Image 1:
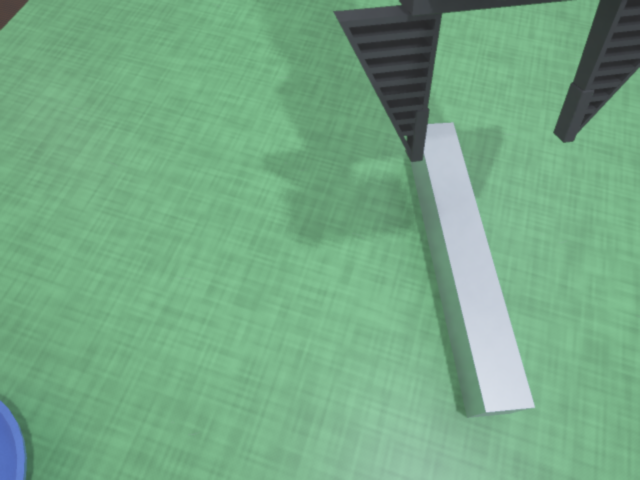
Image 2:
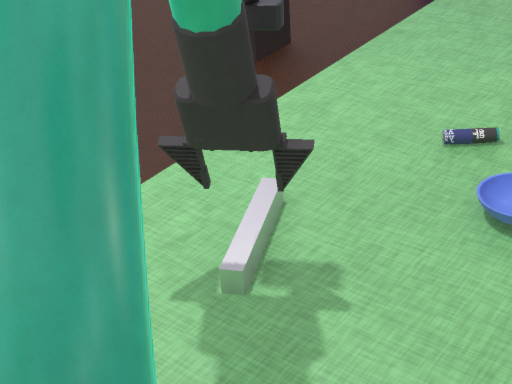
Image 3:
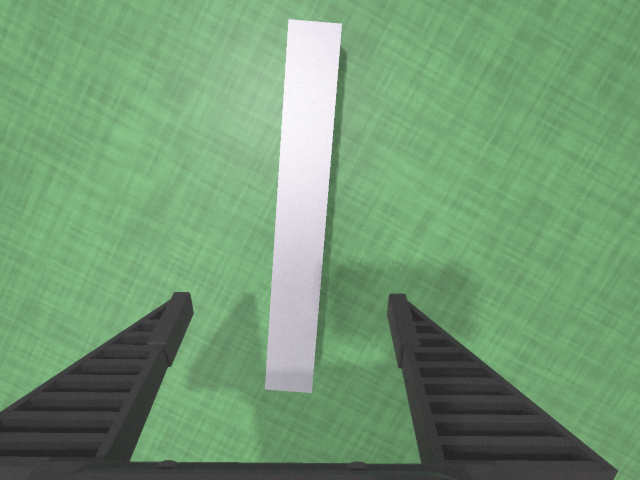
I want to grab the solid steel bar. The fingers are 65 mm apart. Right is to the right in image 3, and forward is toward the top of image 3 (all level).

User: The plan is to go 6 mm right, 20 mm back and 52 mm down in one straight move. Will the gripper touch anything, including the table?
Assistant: No
